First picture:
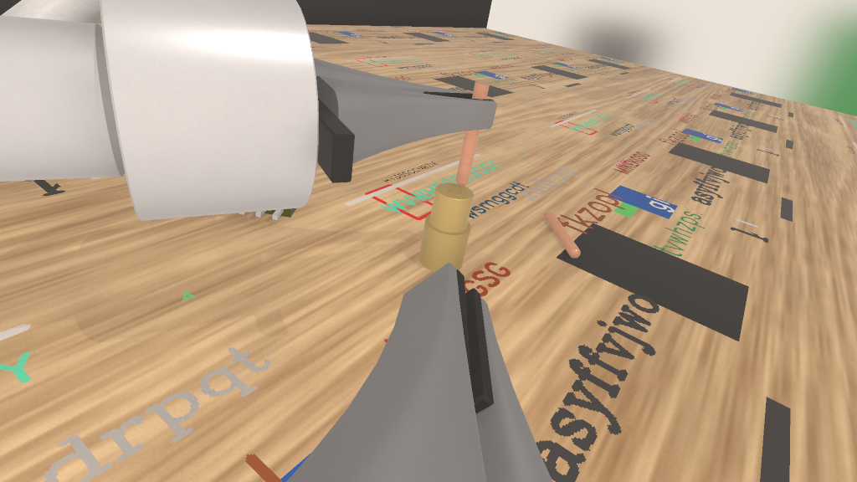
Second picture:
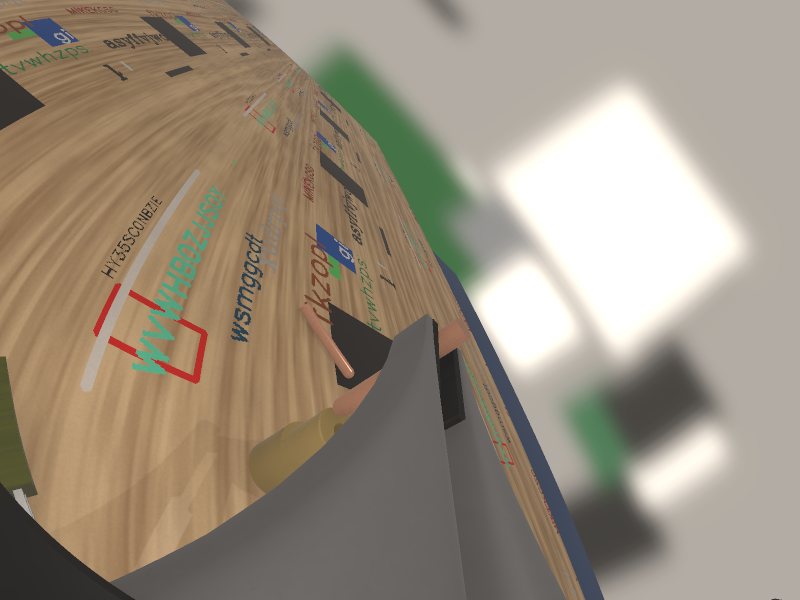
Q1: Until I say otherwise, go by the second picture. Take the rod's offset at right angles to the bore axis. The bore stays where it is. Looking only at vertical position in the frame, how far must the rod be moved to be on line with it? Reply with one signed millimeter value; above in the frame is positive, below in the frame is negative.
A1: -6.6 mm

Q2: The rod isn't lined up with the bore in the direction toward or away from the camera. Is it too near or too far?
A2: Too far

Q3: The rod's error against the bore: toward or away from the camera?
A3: Away
